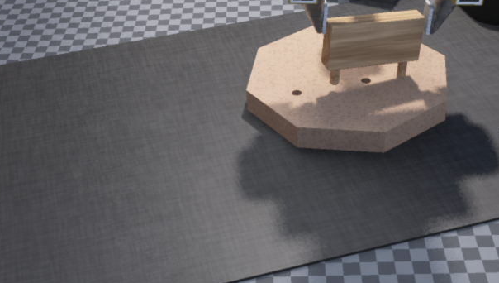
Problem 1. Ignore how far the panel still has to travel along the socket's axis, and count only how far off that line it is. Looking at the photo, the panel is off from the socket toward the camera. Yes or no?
No

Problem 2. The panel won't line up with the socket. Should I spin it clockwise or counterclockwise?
Spin it 3° clockwise.

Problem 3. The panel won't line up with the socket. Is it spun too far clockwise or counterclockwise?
It's spun 3° too far counterclockwise.

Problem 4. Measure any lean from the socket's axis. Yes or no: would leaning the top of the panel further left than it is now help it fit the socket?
yes

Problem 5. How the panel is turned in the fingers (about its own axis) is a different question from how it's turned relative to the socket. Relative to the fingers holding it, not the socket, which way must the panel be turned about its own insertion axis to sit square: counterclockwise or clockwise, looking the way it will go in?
Clockwise

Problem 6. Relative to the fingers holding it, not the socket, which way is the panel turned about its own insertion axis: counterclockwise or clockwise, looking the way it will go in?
Counterclockwise

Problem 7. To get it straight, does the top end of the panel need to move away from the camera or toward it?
Toward

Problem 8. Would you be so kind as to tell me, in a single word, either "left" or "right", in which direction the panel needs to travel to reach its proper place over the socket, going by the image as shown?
left

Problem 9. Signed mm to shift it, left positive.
23 mm

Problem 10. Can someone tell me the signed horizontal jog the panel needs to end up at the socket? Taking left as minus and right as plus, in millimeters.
-23 mm
